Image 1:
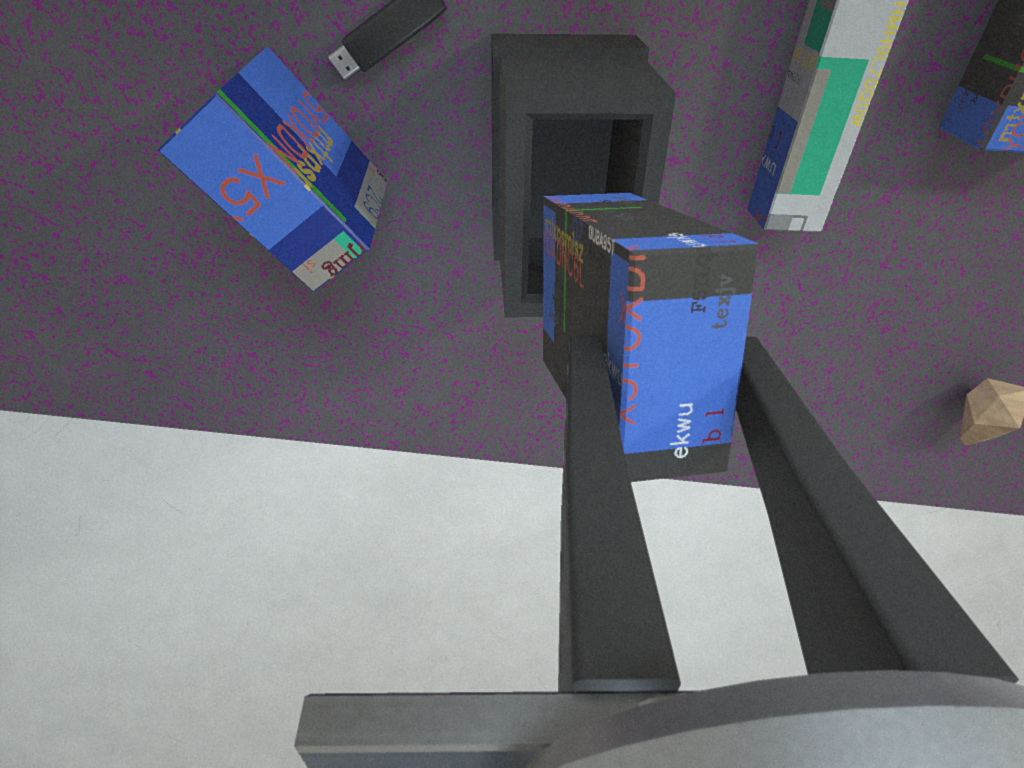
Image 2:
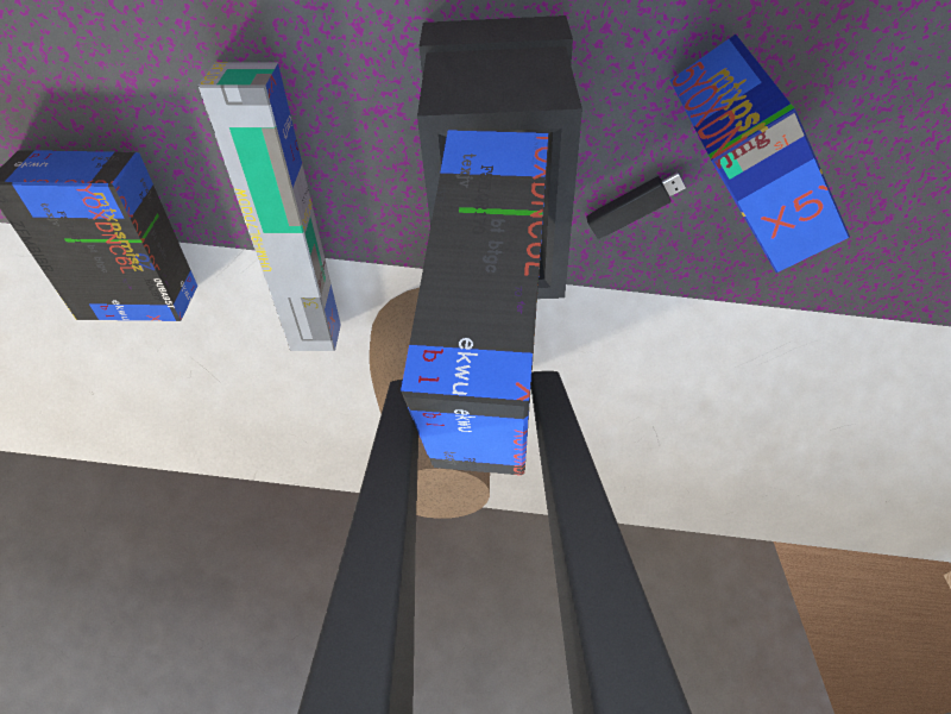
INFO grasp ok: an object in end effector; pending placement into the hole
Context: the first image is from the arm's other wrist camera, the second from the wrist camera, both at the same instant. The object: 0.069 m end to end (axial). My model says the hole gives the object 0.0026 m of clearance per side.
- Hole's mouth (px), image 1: [581, 217]
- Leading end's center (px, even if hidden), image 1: [583, 279]
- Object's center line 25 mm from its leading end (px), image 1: [611, 304]
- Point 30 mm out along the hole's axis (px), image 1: [598, 268]
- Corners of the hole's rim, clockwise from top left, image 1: [533, 121], [644, 121], [621, 296], [527, 297]
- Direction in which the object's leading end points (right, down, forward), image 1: [-0.18, -0.40, 0.90]
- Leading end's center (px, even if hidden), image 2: [500, 198]
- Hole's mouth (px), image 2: [500, 219]
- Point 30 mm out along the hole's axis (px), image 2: [504, 285]
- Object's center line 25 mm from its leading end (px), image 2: [491, 274]
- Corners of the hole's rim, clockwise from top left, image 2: [446, 140], [553, 135], [545, 283], [458, 286]
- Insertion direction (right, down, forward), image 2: [0.00, -0.74, 0.67]
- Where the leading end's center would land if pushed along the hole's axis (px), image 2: [499, 177]
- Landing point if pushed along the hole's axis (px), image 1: [578, 262]
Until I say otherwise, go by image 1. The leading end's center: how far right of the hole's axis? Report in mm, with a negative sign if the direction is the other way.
-4.4
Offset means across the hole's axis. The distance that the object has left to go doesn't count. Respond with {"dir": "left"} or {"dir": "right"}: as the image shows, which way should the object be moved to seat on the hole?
{"dir": "right"}
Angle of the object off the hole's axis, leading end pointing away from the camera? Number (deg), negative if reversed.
12
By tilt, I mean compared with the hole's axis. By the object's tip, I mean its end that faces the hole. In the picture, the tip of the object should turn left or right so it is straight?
right
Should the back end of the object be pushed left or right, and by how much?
Left, 11°
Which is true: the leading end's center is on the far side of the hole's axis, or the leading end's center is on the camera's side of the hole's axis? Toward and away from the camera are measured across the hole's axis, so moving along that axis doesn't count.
Far side
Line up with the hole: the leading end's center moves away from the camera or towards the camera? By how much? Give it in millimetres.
13.3 mm towards
